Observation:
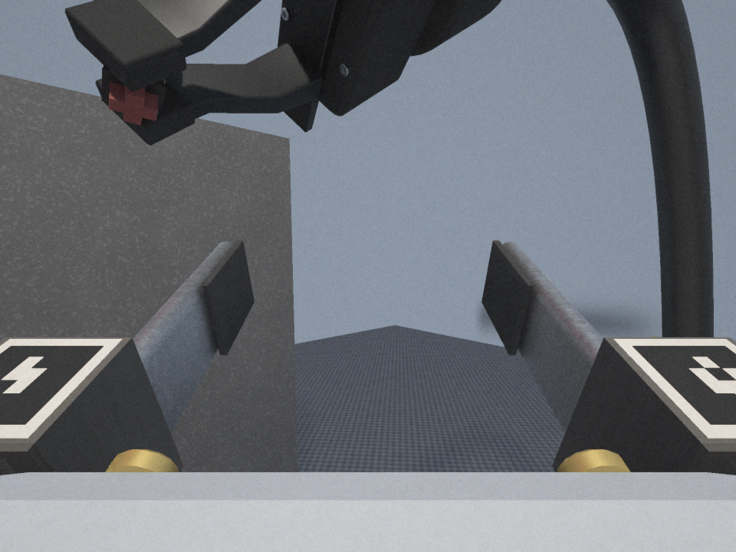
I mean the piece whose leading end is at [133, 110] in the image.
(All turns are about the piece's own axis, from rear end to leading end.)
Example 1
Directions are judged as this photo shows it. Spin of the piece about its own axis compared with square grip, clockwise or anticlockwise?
Clockwise
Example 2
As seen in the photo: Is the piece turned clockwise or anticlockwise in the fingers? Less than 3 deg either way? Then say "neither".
Clockwise
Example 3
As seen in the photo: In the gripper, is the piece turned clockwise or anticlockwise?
Clockwise
